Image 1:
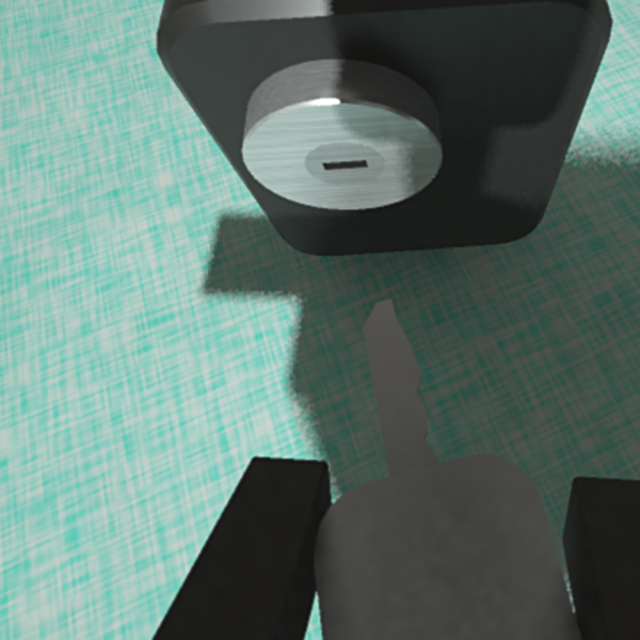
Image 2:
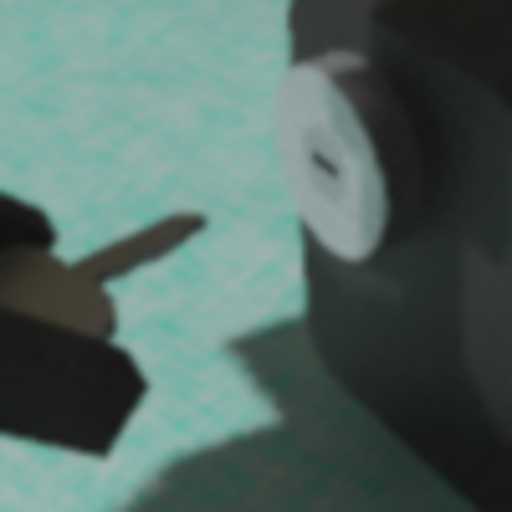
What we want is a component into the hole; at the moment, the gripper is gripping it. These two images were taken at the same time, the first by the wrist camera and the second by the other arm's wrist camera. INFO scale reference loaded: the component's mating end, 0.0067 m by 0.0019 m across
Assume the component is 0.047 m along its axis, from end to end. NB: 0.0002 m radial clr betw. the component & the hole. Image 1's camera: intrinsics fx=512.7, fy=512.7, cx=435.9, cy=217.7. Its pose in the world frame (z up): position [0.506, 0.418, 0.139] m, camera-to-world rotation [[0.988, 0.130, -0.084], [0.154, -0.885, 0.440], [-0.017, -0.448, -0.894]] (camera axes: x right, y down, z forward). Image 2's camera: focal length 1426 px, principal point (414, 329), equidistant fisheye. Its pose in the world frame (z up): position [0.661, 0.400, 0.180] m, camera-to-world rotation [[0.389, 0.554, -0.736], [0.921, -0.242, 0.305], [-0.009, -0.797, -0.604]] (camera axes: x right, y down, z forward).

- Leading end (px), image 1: (384, 303)
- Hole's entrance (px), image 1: (345, 165)
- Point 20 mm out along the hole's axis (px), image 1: (344, 282)
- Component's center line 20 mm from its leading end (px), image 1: (416, 461)
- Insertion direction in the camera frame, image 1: [-0.07, -0.89, 0.45]
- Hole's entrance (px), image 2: (324, 164)
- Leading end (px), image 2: (203, 219)
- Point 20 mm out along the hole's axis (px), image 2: (210, 206)
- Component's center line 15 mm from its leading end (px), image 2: (117, 262)
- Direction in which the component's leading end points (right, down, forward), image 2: [0.70, -0.43, 0.57]
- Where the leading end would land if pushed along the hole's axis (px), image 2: (345, 166)
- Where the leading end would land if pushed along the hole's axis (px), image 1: (380, 154)

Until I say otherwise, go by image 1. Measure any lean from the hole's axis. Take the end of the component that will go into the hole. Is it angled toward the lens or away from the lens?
Away from the lens

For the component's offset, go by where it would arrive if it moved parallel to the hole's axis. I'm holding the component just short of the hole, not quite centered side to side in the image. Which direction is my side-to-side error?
Rightward.

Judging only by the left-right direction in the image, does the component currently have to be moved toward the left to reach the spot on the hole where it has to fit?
Yes

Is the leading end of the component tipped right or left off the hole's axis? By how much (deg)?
9° left

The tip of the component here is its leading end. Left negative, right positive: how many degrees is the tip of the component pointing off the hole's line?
-9°

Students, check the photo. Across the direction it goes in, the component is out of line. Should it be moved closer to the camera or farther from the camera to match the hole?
Farther

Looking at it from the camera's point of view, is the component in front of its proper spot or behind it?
front

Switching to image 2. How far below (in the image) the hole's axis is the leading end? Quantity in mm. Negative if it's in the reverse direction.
1.4
